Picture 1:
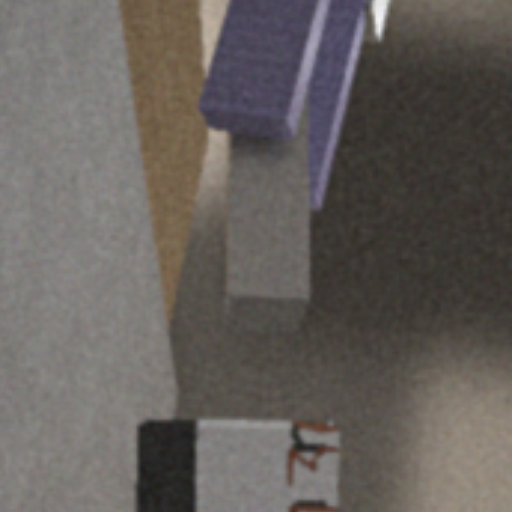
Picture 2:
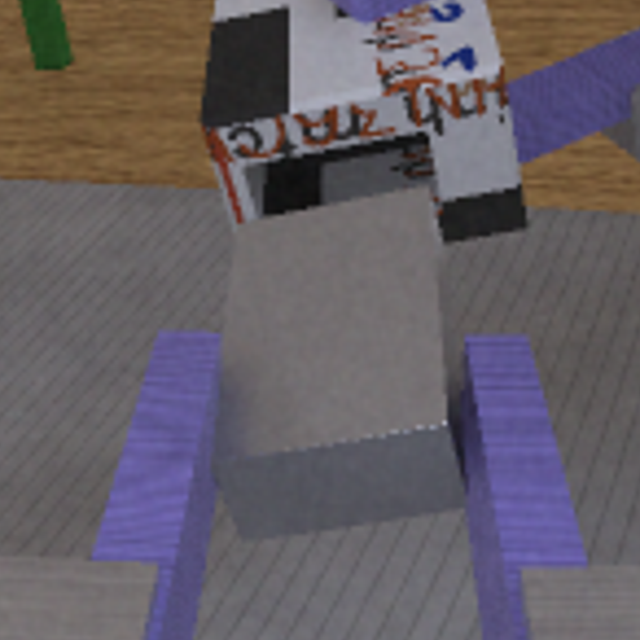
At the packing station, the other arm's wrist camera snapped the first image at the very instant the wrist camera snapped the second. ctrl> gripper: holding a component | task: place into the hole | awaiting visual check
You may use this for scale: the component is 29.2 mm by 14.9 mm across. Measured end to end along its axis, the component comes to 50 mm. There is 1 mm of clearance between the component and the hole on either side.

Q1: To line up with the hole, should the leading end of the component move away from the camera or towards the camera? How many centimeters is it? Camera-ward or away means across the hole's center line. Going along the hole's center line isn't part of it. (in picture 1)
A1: away, 0.04 cm
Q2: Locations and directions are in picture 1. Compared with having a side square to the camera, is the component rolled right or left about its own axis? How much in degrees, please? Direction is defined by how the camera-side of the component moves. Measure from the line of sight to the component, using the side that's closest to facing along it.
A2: right, 4°
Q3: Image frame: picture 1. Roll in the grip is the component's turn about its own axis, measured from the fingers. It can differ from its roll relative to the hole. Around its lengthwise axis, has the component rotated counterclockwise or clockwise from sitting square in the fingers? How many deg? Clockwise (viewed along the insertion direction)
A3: counterclockwise, 14°
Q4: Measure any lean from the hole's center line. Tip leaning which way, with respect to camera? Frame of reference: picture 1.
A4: Toward the camera.
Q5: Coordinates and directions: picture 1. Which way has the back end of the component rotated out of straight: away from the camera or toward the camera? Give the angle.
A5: Away from the camera, 2°
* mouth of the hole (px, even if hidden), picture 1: (232, 433)
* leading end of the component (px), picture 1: (264, 315)
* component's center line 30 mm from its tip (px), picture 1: (264, 177)
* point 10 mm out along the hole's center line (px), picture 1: (233, 383)
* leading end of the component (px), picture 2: (343, 243)
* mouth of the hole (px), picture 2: (344, 190)
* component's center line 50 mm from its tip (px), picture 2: (340, 486)
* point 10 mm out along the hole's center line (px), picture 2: (346, 224)
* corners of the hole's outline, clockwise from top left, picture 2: (241, 166), (427, 130), (444, 214), (265, 247)
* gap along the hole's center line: 2.37 cm
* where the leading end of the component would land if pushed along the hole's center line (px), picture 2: (340, 161)
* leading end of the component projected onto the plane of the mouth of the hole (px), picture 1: (262, 433)
